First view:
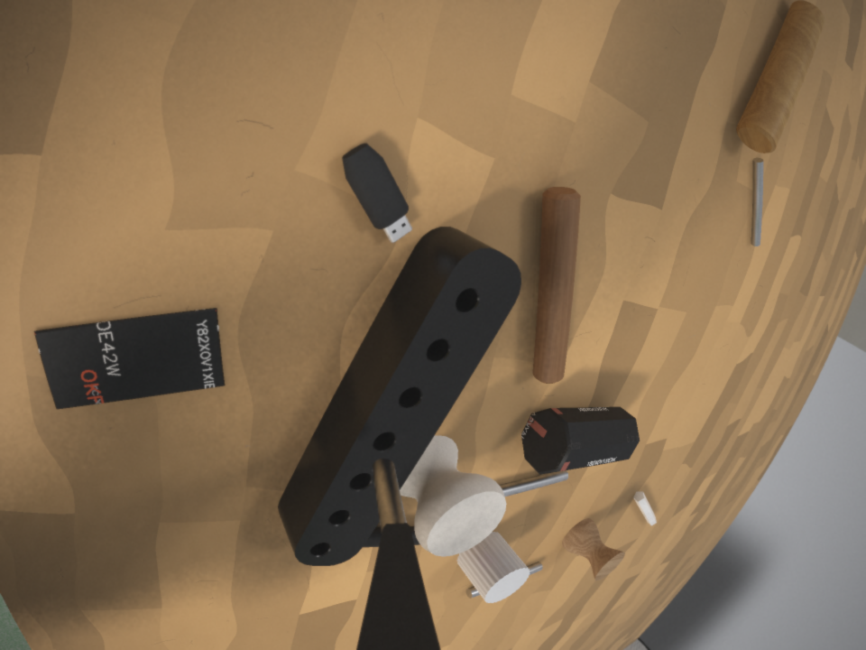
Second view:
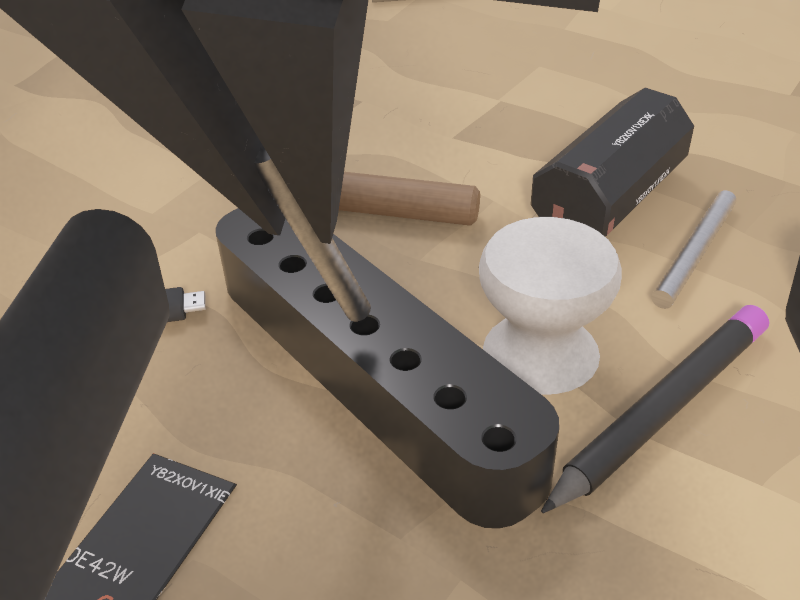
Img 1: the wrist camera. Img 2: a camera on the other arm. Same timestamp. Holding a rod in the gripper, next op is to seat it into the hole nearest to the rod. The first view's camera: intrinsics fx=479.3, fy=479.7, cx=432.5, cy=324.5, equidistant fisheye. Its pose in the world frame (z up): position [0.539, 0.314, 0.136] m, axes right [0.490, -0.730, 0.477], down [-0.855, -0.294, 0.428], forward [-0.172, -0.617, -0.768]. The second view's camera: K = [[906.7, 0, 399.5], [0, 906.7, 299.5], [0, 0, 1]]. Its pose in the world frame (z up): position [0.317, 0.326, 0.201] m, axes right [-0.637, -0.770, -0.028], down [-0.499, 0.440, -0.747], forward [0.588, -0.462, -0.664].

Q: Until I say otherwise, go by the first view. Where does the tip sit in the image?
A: (383, 467)

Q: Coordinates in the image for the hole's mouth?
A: (384, 442)

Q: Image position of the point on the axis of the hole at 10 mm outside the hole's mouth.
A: (397, 461)

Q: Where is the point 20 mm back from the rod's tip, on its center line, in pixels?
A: (390, 507)

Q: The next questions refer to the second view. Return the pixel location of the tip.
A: (358, 310)

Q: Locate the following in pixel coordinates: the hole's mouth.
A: (364, 324)

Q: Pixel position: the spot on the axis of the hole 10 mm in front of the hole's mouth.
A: (362, 298)

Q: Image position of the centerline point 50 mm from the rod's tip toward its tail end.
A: (289, 194)

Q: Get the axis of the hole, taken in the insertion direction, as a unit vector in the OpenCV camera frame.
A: [0.03, 0.75, 0.66]

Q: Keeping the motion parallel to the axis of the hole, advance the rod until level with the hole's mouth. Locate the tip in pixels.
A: (360, 337)

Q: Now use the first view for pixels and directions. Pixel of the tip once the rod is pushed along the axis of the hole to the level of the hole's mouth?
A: (370, 447)

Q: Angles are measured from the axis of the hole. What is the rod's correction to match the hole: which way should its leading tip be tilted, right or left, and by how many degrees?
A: Left, 13 degrees

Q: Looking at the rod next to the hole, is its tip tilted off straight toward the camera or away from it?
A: Its tip is tilted off away from the camera.

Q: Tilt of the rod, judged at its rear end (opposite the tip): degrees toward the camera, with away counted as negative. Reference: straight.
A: 16°

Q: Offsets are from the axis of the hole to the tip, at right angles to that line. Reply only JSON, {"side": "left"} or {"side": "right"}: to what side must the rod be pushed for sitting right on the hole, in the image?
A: {"side": "right"}

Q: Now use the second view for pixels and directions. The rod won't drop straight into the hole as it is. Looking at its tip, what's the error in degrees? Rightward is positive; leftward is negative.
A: +16°
